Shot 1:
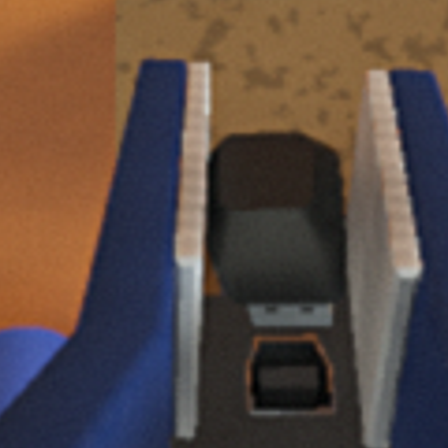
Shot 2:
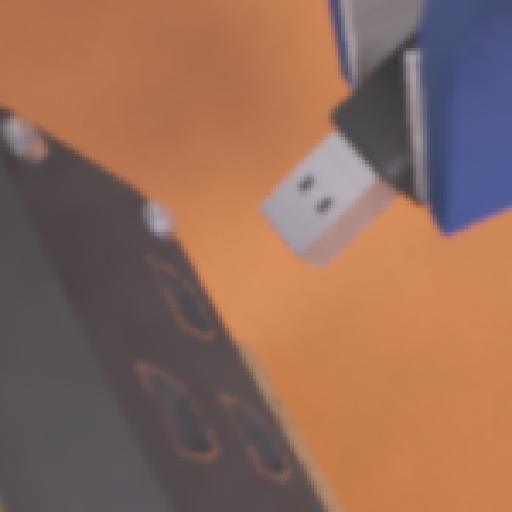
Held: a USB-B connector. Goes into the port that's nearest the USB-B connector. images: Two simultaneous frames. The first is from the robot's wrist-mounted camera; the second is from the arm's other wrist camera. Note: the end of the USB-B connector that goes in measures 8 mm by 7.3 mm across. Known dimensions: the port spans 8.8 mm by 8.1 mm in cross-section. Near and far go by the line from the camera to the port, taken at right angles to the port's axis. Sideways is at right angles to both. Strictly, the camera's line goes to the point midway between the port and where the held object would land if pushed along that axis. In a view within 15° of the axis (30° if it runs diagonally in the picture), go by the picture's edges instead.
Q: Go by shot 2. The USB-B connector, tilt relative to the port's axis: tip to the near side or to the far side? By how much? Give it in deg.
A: Far side, 1°

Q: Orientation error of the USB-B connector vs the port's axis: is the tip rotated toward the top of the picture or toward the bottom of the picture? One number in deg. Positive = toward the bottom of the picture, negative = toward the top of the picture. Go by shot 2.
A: 10

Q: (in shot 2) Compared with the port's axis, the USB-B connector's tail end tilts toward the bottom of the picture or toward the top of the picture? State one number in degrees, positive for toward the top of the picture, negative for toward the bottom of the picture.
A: 10

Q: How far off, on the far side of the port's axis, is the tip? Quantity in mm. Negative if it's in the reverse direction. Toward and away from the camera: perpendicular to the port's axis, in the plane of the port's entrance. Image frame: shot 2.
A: 3.6

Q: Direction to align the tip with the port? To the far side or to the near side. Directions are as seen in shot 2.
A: Near side

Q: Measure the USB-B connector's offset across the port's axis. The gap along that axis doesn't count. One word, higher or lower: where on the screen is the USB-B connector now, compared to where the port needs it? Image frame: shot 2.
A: lower
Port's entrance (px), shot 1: (289, 374)
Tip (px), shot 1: (293, 292)
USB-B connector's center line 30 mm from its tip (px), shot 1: (266, 174)
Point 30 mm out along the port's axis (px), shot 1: (313, 252)
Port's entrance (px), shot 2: (184, 301)
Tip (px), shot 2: (294, 242)
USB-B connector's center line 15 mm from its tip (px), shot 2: (394, 143)
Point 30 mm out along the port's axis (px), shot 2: (420, 137)
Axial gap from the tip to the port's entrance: 12.5 mm
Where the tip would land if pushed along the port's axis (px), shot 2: (200, 308)
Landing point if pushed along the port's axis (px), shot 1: (284, 339)

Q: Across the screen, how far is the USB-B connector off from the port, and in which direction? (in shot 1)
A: 1.2 mm to the left

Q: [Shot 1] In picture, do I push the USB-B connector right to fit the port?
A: Yes

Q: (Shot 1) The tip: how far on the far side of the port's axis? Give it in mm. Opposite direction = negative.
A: 3.8

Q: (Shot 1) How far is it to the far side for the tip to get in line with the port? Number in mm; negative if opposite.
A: -3.8
